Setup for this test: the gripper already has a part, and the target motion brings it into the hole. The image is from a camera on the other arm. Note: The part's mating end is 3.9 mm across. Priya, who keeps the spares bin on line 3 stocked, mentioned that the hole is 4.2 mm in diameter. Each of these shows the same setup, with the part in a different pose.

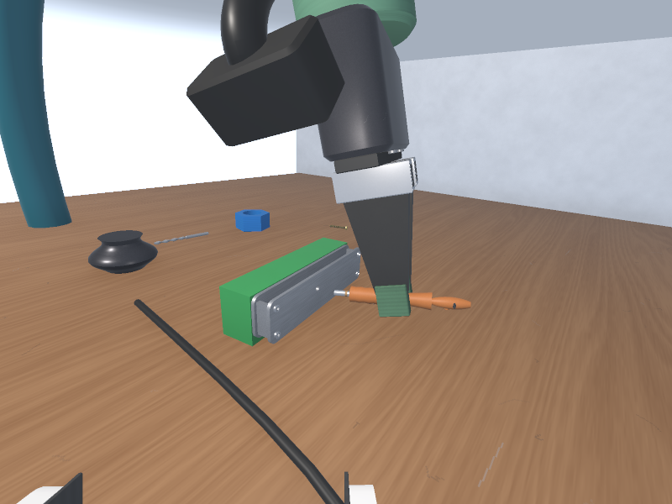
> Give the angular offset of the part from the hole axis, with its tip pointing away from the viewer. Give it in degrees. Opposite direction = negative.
-9

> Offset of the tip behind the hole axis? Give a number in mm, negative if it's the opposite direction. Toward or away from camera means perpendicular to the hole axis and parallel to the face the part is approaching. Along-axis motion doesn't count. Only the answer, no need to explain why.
+1.2

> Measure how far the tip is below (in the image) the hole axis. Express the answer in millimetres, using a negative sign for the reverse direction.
-0.6
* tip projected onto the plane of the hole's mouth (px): (318, 287)
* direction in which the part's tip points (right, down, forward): [-0.96, -0.05, 0.28]

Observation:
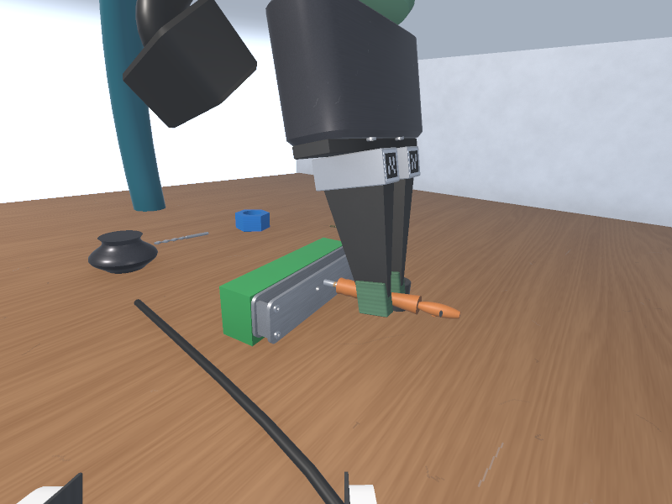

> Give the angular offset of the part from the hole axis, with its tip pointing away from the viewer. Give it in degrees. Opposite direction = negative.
+1

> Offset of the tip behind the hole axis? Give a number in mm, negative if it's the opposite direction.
-7.7

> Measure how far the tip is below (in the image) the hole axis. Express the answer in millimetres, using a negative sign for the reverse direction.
-5.6
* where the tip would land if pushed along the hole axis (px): (314, 279)
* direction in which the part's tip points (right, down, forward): [-0.87, -0.17, 0.46]

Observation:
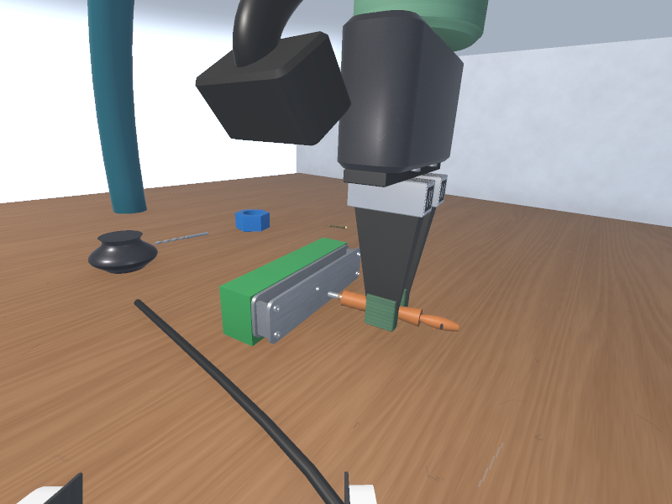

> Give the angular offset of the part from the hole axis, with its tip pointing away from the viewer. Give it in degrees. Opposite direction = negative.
-3

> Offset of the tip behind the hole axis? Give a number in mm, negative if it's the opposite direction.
+3.8

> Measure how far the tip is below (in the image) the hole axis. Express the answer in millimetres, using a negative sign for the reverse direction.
+1.4
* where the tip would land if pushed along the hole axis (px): (319, 291)
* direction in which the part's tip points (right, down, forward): [-0.90, -0.18, 0.40]

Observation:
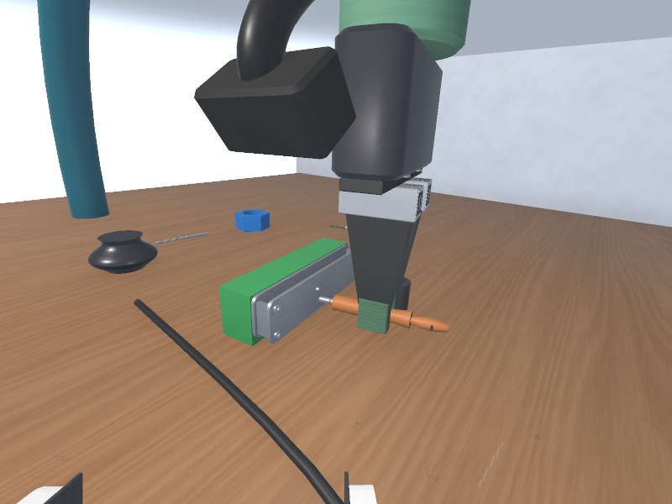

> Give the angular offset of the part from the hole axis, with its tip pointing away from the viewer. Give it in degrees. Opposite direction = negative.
-5

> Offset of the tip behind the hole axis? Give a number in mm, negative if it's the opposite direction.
+3.5

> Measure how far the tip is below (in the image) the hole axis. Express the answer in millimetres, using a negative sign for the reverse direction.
+6.4
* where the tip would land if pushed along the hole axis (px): (317, 297)
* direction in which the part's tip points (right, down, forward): [-0.92, -0.16, 0.36]

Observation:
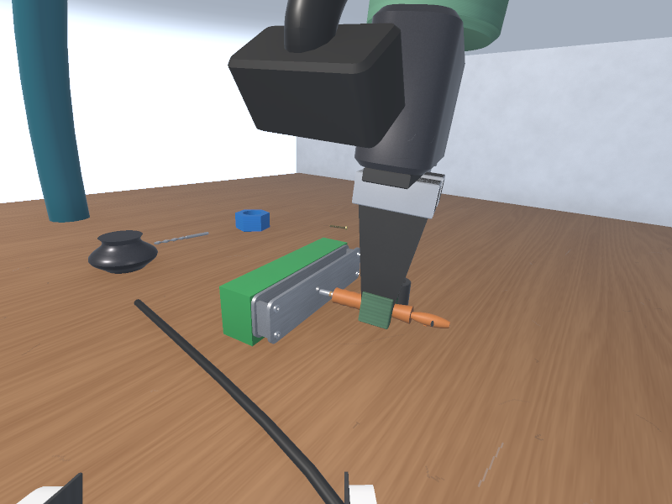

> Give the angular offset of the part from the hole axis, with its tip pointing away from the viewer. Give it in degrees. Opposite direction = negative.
-3

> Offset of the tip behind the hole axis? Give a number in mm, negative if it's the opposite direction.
+0.4

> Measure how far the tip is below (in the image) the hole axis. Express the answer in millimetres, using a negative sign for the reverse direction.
+1.4
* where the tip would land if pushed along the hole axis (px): (317, 290)
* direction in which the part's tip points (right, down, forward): [-0.90, -0.18, 0.40]

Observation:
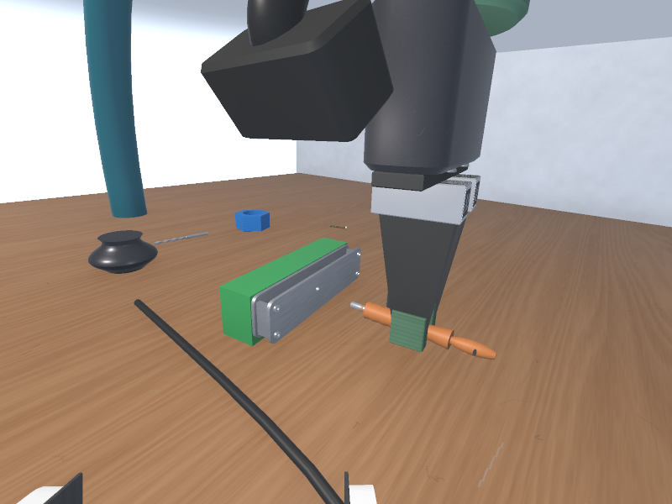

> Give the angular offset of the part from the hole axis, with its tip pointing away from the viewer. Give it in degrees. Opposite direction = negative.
+5

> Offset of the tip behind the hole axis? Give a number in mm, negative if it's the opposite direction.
-4.1

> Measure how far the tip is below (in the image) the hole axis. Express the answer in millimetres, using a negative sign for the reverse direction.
+3.6
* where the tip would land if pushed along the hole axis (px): (313, 292)
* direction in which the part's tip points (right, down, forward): [-0.82, -0.22, 0.52]

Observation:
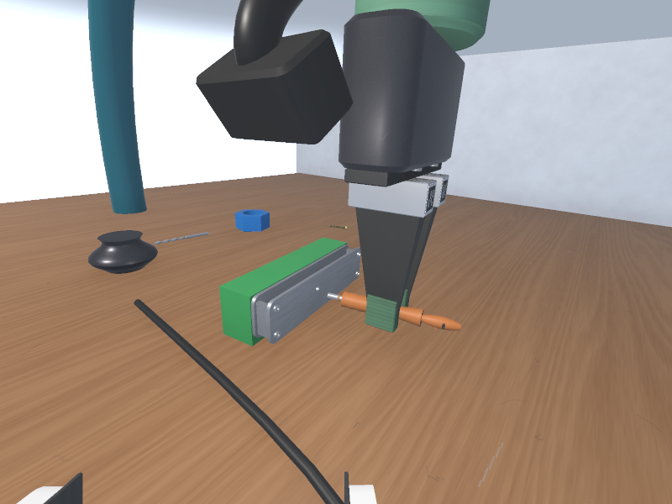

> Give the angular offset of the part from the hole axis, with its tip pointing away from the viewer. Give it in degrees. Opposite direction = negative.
-5

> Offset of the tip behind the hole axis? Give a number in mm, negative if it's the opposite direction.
+1.6

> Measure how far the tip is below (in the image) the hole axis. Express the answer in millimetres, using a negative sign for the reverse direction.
+2.4
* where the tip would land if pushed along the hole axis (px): (317, 291)
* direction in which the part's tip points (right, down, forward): [-0.92, -0.17, 0.36]

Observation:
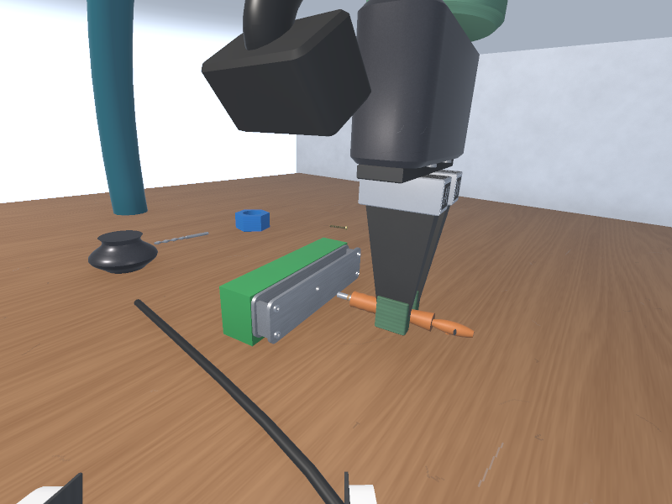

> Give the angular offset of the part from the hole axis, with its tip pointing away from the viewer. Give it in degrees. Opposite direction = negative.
0

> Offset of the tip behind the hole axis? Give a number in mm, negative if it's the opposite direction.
0.0

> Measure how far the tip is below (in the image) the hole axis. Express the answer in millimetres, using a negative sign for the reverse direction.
0.0
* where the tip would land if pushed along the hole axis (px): (317, 288)
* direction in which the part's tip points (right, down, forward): [-0.87, -0.20, 0.45]
